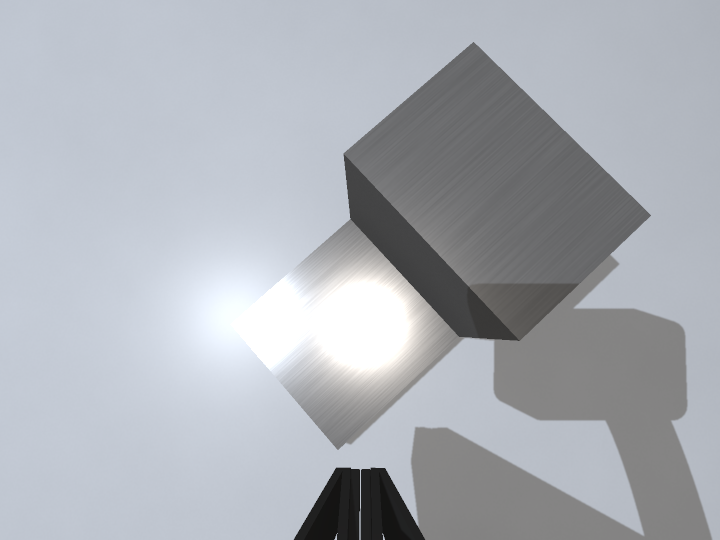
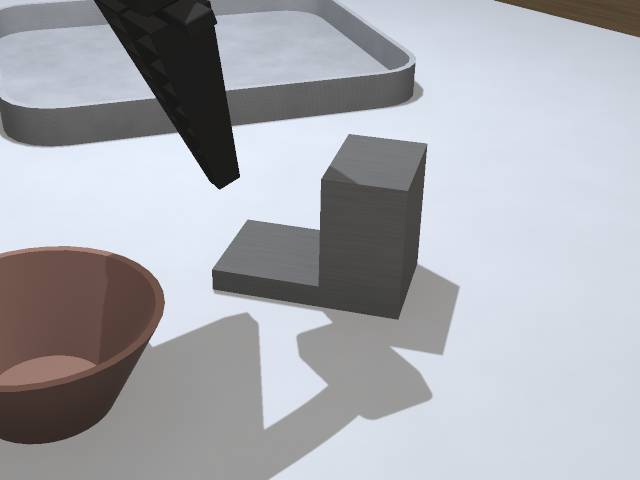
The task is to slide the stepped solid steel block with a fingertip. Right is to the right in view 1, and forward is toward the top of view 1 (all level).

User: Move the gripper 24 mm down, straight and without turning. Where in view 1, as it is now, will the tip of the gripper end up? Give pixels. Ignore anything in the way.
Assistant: (360, 458)

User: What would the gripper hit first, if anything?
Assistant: Nothing

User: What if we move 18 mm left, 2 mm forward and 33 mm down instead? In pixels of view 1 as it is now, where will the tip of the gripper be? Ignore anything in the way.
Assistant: (295, 440)

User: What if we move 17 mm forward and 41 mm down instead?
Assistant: (359, 384)

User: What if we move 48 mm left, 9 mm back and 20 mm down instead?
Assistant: (169, 498)

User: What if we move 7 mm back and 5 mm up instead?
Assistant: (360, 537)

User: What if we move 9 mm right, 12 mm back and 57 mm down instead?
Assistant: (388, 468)
